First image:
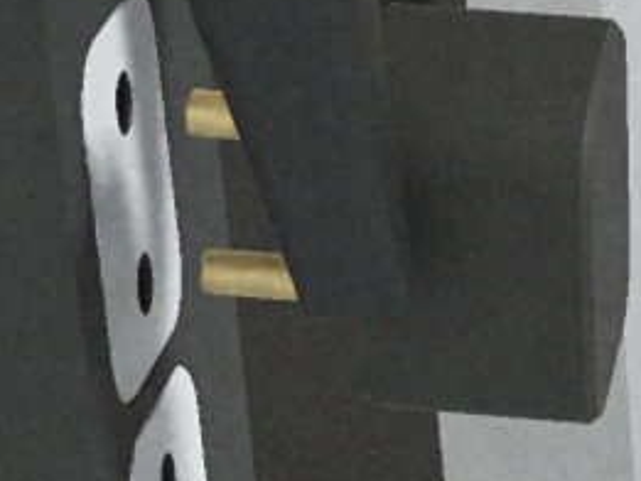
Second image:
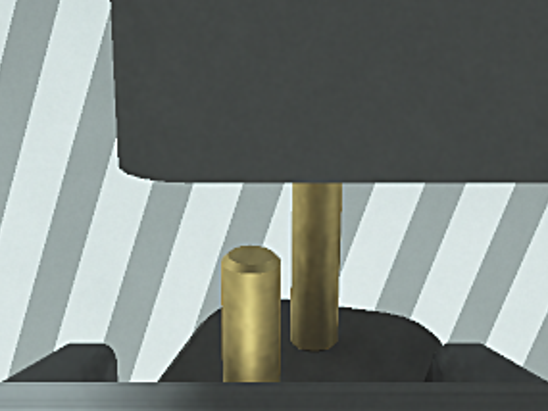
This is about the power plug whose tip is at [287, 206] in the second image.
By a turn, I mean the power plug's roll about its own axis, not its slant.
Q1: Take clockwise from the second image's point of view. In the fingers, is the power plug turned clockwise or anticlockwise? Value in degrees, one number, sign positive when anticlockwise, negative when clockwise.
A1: -17
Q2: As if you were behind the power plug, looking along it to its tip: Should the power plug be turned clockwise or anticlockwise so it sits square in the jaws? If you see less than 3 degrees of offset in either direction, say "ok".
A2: Clockwise
